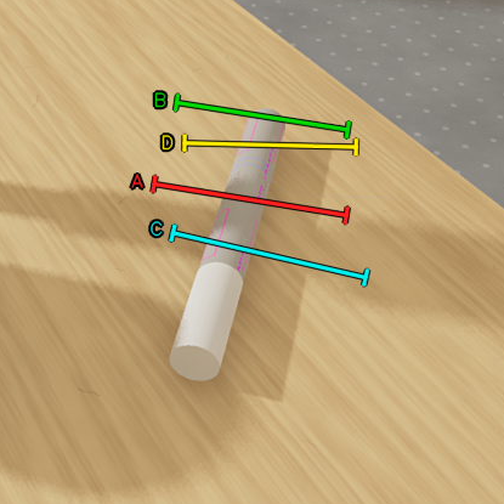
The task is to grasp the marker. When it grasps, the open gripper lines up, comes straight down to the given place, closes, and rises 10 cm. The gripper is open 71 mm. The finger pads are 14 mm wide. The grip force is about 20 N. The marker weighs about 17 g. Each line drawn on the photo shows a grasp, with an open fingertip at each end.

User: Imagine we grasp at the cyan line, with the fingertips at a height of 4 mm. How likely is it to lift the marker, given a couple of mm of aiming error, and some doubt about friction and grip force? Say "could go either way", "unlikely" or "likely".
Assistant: likely
